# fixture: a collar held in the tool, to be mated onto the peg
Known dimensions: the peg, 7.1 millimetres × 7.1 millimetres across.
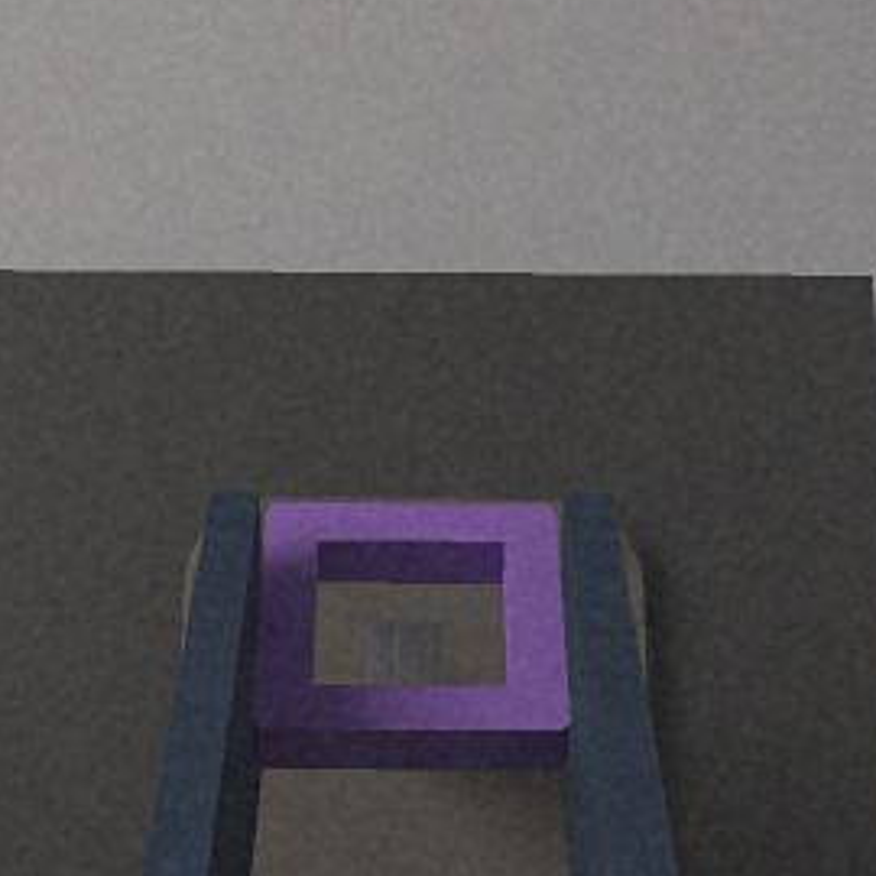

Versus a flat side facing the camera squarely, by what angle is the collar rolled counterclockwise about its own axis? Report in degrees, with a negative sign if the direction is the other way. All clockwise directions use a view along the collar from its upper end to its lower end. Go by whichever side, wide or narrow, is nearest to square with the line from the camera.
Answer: 1
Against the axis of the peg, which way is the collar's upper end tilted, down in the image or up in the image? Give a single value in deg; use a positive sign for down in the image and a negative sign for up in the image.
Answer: -34
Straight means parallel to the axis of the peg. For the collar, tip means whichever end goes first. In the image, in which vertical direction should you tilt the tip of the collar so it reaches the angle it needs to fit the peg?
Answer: Up
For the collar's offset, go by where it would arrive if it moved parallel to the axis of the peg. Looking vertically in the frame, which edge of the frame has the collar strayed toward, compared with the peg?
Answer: The bottom edge
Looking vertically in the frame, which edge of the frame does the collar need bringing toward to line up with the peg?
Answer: The top edge
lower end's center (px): (410, 653)
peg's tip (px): (406, 661)
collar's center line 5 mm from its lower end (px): (411, 611)
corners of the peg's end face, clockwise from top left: (367, 621), (446, 621), (446, 702), (366, 701)
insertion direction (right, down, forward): [0.00, 0.28, 0.96]
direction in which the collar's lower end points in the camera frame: [-0.01, 0.77, 0.63]
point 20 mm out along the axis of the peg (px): (406, 630)
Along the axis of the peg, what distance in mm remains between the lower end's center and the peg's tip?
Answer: Unclear from nearly end-on: roughly 14 to 35 mm. A look from the side would help.
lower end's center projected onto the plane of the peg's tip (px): (410, 678)
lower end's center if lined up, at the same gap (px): (406, 634)
